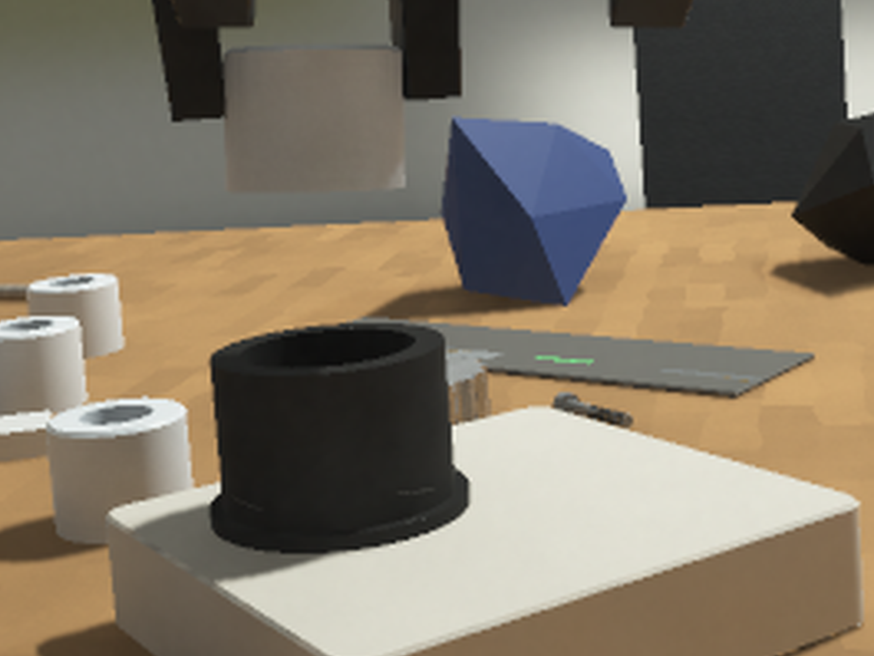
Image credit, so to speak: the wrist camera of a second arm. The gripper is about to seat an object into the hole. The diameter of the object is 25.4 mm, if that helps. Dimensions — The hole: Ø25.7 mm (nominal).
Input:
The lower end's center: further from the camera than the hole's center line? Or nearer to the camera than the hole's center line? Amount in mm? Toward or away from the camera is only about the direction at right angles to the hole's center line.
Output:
Hard to tell from this view: somewhere between 6.0 mm nearer and 4.0 mm further. I'd look again from closer, or from another side.
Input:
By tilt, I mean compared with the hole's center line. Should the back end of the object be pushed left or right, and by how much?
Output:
Left, 4°
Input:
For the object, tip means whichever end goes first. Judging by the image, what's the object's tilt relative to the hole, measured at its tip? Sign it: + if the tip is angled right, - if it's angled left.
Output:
-4°
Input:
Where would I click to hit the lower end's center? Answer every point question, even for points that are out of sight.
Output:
x=315, y=188
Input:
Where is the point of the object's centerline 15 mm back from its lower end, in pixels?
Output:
x=313, y=83
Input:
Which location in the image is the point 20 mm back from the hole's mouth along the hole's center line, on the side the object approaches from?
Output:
x=315, y=211
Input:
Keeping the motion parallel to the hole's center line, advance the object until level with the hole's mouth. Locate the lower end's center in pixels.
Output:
x=329, y=351
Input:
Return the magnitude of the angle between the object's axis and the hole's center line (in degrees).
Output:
5°
